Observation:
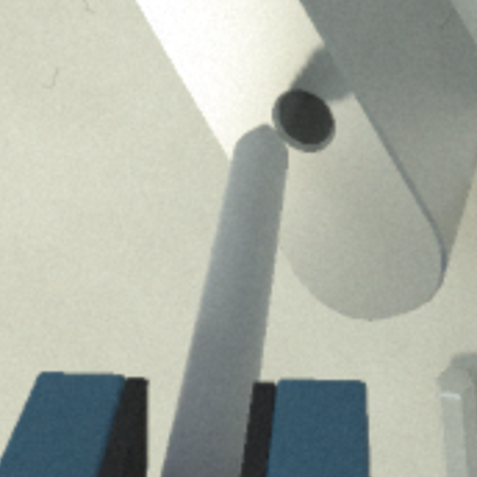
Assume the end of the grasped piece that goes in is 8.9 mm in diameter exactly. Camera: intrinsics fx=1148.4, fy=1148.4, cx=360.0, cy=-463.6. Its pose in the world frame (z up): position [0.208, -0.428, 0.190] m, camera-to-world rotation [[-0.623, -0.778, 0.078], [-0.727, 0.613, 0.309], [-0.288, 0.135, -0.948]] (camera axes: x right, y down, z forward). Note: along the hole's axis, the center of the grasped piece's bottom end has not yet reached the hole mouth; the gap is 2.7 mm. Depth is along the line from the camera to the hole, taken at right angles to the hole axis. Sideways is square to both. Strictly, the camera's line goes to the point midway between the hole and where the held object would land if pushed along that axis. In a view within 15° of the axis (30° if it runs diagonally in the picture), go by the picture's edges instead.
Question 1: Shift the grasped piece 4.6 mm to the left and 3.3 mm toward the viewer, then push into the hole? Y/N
No. That move goes the wrong way. Swing the grasped piece's tail end 11° to the left and 14° away from the viewer, pivoting on its tip. Move the grasped piece 4.6 mm to the right and 3.3 mm toward the viewer. Then push it straight in.
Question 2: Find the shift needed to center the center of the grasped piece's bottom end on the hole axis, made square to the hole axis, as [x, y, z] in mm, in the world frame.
[-3.0, -4.8, 0.0]
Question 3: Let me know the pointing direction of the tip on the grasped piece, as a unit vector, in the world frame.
[0.08, 0.29, -0.95]
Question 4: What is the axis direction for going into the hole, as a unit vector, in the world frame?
[0.00, 0.00, -1.00]
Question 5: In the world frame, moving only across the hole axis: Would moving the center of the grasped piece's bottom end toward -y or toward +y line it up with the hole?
-y
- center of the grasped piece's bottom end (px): [265, 129]
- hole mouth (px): [303, 120]
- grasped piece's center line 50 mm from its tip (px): [226, 352]
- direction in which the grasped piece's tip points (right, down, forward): [0.01, -0.02, 1.00]
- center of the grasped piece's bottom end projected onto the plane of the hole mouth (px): [271, 119]
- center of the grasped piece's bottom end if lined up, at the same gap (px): [297, 131]
